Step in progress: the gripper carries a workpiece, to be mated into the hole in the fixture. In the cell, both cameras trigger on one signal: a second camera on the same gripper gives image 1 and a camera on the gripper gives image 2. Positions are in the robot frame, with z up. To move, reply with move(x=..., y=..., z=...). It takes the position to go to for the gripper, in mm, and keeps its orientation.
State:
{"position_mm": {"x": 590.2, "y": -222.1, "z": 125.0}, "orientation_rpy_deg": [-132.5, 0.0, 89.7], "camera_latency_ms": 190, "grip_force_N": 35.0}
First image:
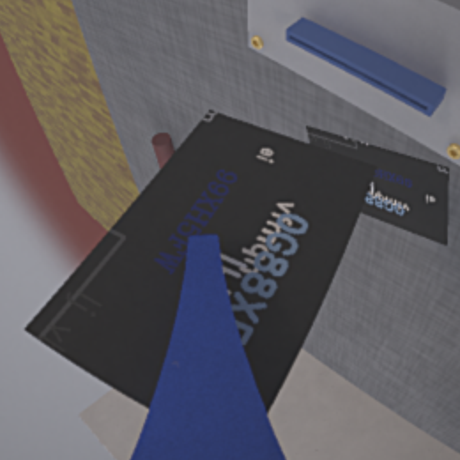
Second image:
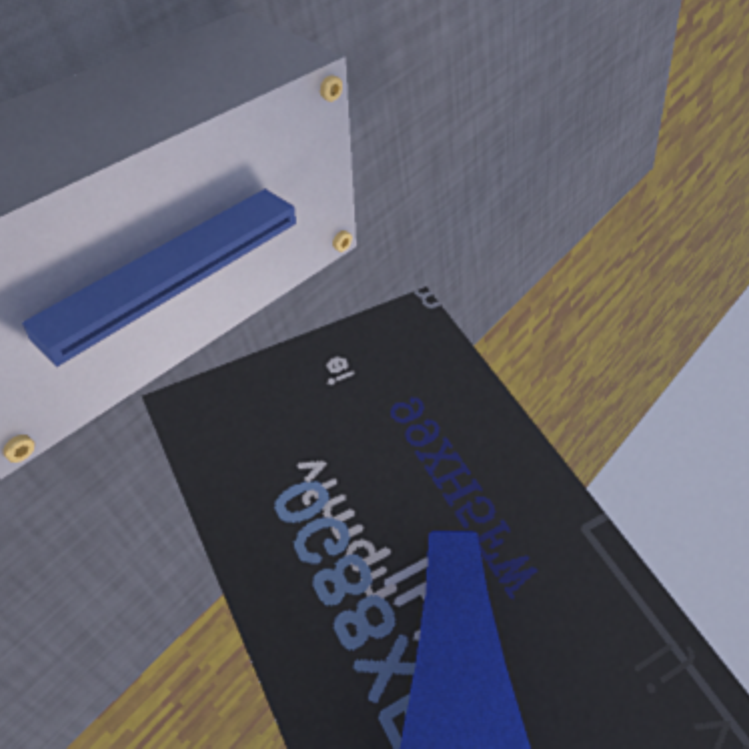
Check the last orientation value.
[-132.5, 0.0, 89.7]

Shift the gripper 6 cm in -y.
move(x=590.2, y=-282.1, z=125.0)

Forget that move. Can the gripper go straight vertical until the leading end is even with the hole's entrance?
move(x=590.2, y=-222.1, z=92.4)
